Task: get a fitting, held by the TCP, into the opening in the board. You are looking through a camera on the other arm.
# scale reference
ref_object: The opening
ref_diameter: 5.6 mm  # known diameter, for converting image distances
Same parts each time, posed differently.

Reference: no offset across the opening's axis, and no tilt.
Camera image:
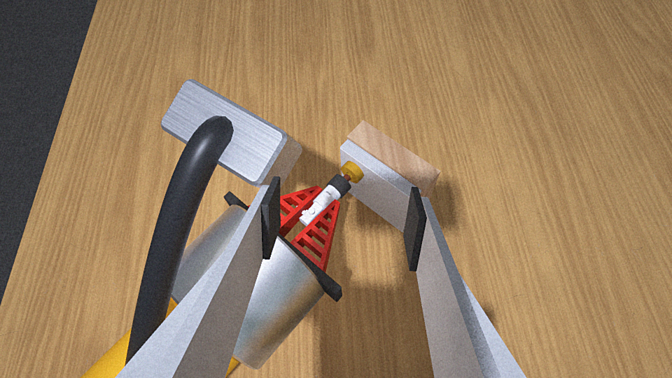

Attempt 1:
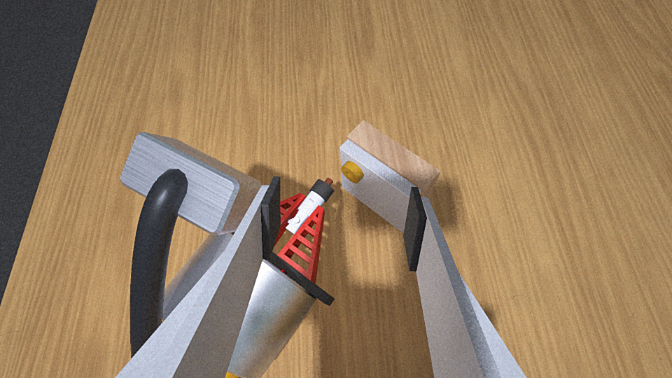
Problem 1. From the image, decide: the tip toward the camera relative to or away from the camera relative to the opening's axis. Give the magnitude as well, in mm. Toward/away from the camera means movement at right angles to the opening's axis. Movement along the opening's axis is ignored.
Away, 4 mm
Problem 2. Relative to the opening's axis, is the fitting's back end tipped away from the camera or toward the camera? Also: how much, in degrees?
Away, 6.0°
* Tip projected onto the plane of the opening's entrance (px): [340, 169]

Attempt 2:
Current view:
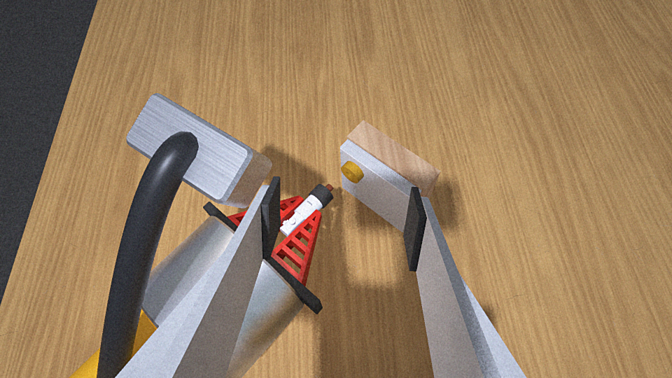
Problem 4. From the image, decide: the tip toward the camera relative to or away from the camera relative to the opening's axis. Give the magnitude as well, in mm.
Away, 1 mm
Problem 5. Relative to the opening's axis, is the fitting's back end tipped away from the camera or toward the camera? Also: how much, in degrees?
Toward, 0.6°
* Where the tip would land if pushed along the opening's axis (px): [344, 171]

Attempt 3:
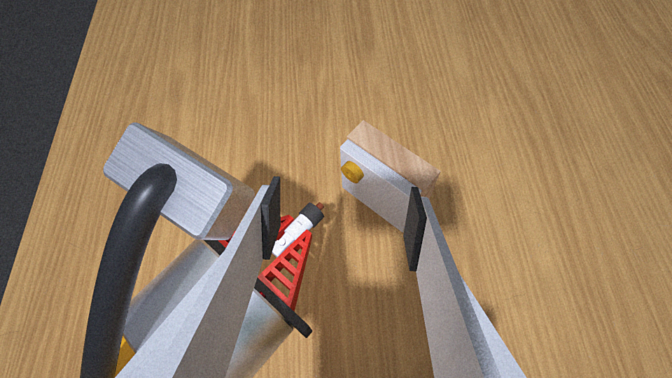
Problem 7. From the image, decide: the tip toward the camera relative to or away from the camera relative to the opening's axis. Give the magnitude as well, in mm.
0 mm
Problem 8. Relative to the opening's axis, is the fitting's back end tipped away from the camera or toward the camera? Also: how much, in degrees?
Toward, 0.1°
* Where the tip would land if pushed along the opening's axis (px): [349, 175]

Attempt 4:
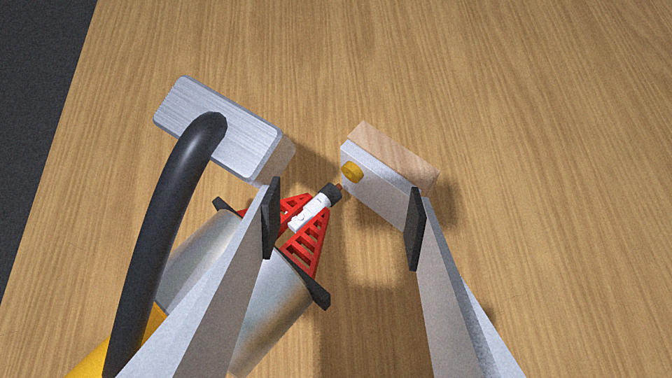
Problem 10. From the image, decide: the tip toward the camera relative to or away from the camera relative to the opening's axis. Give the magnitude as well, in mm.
Away, 2 mm
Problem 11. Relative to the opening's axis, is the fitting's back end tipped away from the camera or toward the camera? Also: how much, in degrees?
Toward, 3.4°
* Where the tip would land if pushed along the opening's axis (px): [349, 176]
